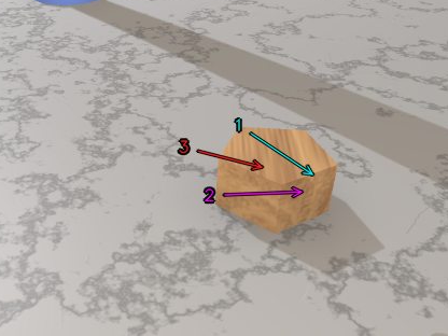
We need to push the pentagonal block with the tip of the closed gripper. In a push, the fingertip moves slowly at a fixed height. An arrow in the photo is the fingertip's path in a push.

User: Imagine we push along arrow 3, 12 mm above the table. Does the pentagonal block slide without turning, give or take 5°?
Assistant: No
